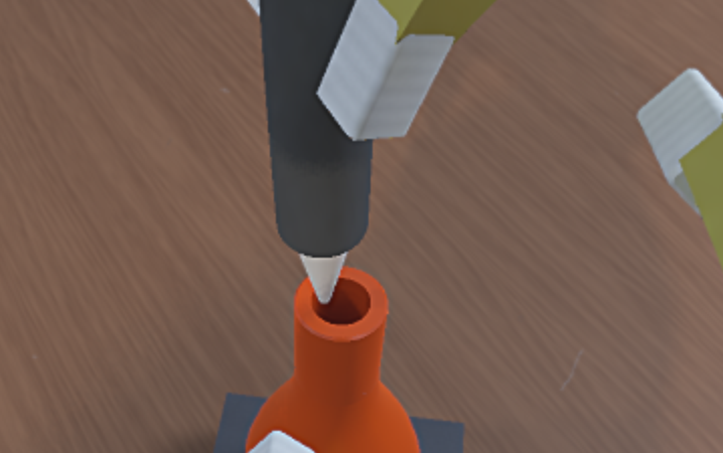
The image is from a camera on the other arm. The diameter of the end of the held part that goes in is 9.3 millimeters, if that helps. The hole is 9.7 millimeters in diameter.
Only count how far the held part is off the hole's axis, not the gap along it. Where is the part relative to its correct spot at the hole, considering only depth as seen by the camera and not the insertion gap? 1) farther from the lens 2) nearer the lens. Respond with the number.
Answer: 2
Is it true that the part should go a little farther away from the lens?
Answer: Yes
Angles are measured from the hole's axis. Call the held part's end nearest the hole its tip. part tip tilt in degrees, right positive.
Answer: 2
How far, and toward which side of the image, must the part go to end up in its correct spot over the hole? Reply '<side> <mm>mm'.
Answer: right 2.7mm
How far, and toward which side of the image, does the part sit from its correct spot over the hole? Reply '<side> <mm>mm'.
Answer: left 2.7mm
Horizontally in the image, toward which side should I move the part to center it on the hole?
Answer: The right.
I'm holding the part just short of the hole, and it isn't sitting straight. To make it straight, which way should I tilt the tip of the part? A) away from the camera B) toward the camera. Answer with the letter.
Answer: B
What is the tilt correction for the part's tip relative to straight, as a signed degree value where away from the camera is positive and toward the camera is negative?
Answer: -6°
